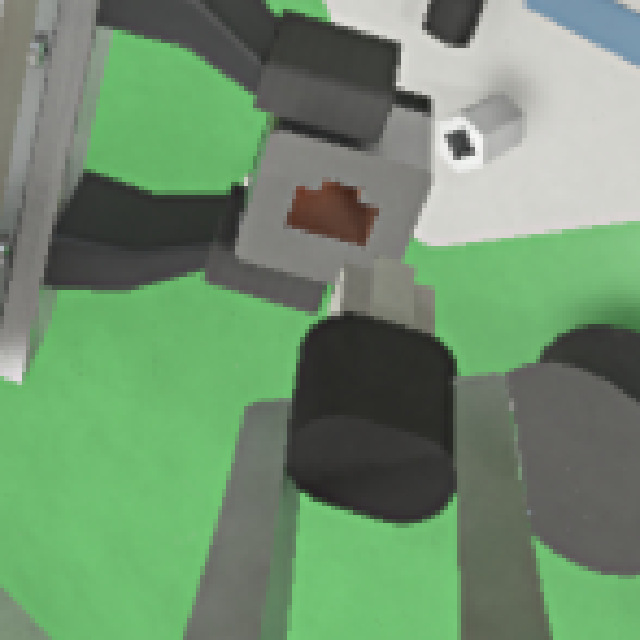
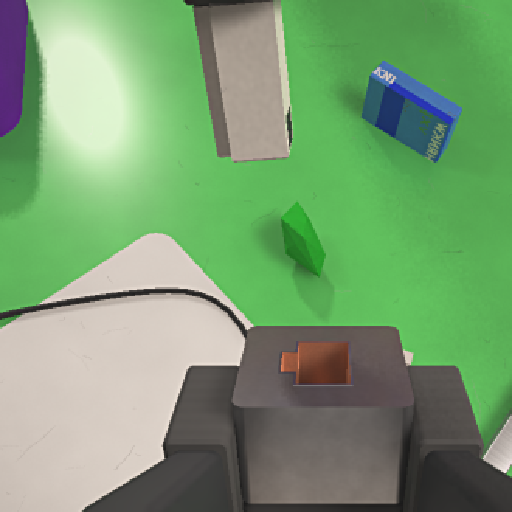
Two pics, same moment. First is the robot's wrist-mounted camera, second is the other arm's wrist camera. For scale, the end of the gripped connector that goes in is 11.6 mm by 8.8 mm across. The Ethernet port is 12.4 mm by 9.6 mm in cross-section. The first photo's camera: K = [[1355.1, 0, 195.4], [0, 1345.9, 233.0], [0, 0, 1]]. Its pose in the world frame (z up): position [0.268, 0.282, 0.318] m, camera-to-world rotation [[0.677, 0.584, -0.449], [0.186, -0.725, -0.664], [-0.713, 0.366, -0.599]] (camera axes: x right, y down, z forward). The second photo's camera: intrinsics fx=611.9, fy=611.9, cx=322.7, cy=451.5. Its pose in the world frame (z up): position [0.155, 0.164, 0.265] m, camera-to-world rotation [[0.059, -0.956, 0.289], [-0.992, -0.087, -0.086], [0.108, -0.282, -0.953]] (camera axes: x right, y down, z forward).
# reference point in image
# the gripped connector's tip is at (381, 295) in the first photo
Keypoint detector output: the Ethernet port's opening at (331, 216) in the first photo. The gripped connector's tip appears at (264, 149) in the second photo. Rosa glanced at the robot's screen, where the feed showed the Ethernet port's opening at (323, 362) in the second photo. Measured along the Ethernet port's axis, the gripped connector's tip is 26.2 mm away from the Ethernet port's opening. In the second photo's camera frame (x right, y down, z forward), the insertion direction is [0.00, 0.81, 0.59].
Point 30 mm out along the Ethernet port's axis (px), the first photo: (318, 344)
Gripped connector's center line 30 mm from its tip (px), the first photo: (373, 442)
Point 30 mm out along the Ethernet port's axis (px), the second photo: (323, 122)
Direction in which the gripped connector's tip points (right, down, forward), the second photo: [0.07, 0.79, 0.61]
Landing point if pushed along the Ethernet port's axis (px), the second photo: (274, 343)
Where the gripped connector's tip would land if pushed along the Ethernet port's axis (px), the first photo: (386, 186)
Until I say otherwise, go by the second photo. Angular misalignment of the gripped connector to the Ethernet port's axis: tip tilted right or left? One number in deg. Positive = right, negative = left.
4
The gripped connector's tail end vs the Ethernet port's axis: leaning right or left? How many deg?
Left, 4 deg
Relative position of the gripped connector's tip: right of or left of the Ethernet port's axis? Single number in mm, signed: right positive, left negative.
-6.9
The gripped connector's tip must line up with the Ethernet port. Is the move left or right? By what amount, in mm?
Right, 6.9 mm
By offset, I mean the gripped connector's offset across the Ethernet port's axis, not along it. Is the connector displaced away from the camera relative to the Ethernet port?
Yes
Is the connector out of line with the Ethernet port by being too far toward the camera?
No
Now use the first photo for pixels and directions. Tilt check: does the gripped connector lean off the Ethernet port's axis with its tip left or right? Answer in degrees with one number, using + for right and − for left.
1
